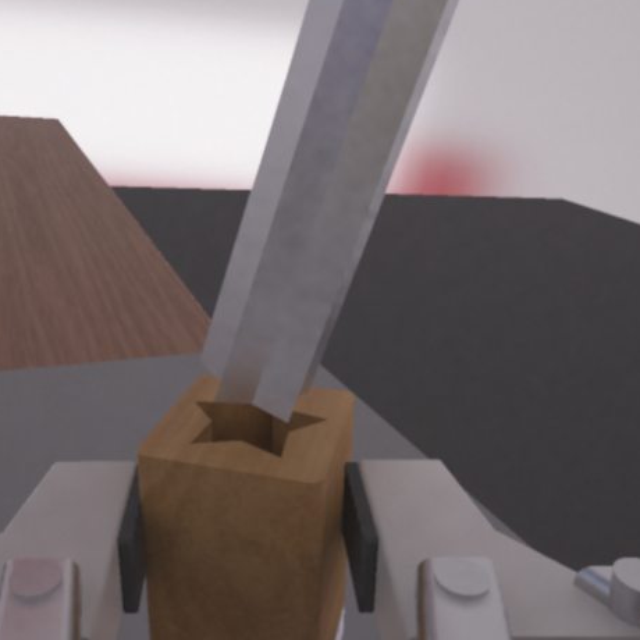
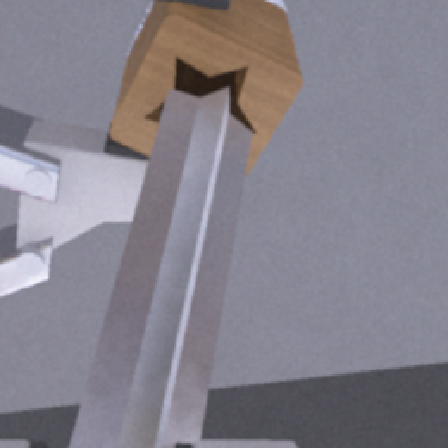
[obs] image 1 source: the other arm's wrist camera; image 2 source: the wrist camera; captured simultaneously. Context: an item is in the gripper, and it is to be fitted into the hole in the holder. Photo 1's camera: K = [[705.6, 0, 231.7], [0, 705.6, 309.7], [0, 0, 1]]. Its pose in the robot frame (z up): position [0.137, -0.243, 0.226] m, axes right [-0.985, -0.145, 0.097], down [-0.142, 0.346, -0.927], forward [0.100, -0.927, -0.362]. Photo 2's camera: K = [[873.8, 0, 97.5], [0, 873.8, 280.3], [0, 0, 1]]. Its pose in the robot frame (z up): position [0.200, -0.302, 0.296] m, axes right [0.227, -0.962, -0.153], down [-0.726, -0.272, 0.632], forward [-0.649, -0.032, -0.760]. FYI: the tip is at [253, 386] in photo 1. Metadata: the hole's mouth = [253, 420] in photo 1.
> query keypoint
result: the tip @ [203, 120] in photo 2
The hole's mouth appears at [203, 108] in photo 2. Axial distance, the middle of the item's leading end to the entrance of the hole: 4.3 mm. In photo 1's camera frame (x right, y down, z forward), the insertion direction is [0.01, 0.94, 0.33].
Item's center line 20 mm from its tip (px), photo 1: [310, 220]
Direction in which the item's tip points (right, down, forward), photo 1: [-0.27, 0.87, 0.40]
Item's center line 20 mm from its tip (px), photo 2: [179, 224]
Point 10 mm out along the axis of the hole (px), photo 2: [203, 138]
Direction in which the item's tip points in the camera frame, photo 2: [0.22, -0.75, 0.63]
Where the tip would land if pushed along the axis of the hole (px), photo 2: [203, 108]
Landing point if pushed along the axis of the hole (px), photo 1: [253, 420]
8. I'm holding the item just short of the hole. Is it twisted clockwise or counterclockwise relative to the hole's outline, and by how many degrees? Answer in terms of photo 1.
Counterclockwise, 15 degrees.
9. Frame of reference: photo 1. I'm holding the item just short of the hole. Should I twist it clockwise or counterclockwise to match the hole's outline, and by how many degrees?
Clockwise, 15 degrees.
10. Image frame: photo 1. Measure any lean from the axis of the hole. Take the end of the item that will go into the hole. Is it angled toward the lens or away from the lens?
Away from the lens
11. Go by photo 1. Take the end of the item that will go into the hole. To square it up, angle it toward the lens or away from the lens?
Toward the lens
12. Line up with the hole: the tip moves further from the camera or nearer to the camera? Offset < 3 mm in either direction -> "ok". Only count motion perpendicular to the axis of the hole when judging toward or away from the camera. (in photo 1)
ok
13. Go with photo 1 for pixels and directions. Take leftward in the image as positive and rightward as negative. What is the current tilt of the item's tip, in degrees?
17°
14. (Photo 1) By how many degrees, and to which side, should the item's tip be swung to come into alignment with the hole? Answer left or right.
17 degrees, right
